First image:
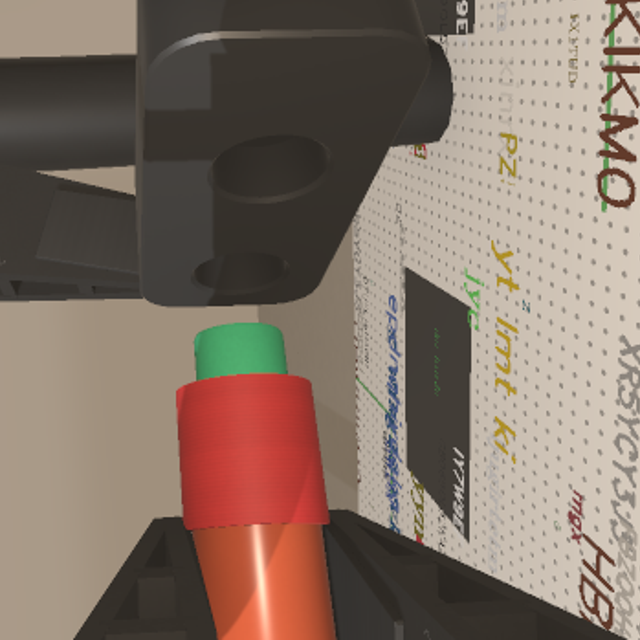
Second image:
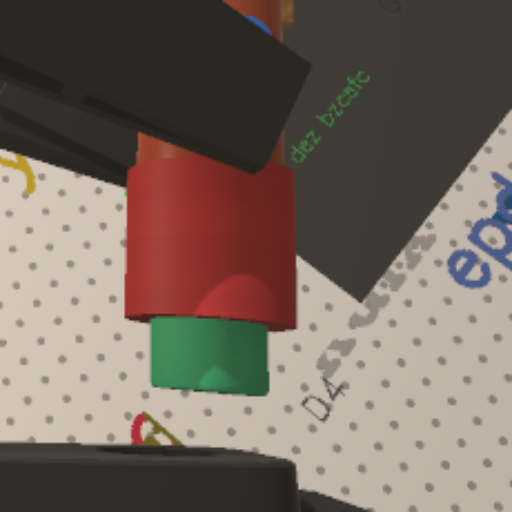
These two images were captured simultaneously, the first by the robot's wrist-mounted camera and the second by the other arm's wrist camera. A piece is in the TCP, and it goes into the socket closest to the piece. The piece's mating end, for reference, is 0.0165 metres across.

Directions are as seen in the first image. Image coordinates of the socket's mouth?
(240, 274)
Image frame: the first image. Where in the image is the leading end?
(237, 335)
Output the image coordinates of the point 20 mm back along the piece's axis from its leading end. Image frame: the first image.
(248, 447)
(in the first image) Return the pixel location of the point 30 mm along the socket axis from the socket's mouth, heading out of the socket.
(259, 442)
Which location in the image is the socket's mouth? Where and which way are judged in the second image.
(158, 451)
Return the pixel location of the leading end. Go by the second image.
(207, 391)
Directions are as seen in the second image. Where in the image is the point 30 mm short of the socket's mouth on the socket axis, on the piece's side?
(145, 248)
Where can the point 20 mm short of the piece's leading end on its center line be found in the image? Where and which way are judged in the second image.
(208, 257)
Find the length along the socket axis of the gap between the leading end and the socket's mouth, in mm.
9
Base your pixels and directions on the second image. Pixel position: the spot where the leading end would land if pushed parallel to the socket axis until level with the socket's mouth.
(212, 452)
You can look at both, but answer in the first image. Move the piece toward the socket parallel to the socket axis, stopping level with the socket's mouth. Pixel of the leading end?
(233, 291)
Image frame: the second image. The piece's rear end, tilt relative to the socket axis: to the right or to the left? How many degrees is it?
4° right
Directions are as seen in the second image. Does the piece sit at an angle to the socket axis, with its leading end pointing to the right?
no
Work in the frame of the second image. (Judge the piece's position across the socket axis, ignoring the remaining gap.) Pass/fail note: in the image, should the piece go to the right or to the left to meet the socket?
To the left
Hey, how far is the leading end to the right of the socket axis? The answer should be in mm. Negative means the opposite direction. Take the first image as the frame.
-2
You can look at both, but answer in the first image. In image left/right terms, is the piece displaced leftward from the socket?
Yes
